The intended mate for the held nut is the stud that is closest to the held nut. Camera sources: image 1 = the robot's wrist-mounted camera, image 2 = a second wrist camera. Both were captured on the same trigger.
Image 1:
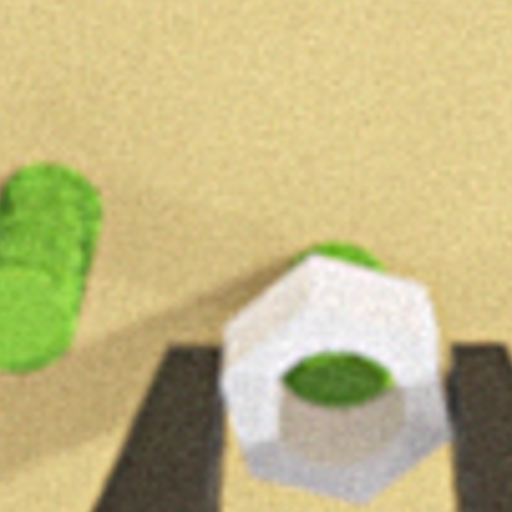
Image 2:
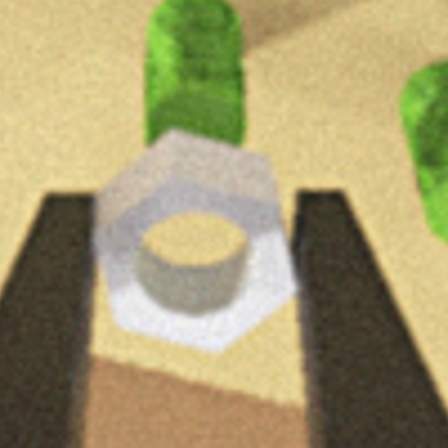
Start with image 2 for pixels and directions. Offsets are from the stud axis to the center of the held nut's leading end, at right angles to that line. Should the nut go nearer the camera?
Yes
